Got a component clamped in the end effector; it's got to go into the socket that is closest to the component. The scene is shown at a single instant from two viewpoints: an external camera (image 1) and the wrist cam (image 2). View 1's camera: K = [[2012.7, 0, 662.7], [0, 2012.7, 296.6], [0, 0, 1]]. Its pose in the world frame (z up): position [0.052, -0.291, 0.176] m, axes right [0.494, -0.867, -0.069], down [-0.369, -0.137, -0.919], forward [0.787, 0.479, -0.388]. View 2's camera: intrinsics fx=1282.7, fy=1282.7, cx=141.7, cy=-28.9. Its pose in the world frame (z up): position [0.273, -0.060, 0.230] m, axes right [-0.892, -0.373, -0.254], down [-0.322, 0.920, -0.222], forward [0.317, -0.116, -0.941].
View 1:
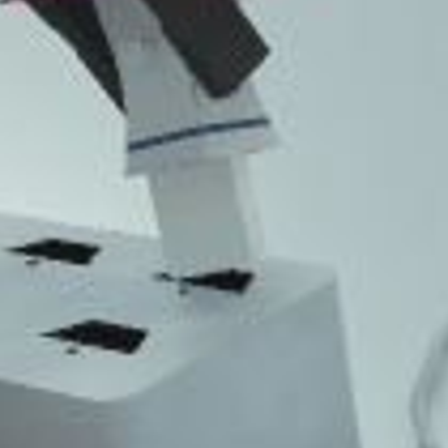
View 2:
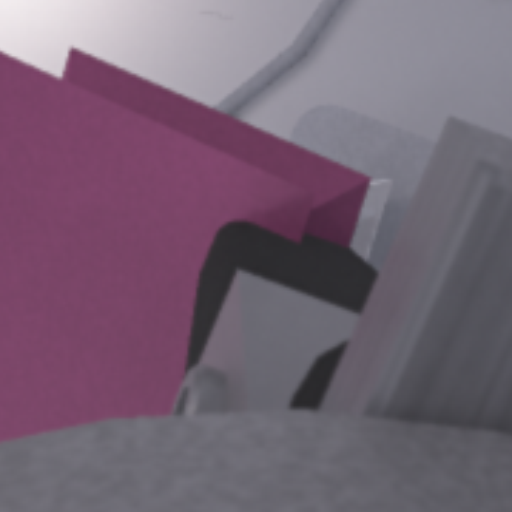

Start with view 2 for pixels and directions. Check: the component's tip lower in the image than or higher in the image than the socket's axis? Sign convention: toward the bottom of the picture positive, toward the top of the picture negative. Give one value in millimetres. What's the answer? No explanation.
-4
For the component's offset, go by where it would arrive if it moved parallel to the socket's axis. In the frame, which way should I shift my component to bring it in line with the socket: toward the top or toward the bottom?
bottom
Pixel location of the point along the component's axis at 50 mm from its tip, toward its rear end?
x=158, y=309
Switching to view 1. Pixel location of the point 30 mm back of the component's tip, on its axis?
x=190, y=99
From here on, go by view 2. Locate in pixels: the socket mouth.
x=328, y=268
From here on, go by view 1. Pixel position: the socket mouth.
x=211, y=276
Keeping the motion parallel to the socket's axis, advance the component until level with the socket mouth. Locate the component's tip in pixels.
x=229, y=282
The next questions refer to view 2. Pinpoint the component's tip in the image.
x=346, y=237
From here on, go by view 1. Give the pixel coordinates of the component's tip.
x=227, y=269
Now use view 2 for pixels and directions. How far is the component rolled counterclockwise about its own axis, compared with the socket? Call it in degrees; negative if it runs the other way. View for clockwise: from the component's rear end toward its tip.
-1
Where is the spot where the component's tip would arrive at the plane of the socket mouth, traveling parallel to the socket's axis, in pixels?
x=348, y=237
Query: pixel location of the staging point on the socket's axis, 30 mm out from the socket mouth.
x=297, y=268
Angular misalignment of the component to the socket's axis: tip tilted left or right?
right
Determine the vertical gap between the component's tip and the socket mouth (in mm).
3 mm
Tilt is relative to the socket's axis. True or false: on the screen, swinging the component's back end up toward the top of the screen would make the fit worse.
False
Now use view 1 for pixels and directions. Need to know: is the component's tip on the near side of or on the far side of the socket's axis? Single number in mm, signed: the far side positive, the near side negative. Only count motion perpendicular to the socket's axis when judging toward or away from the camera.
-4
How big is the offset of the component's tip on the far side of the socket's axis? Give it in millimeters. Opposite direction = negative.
-4
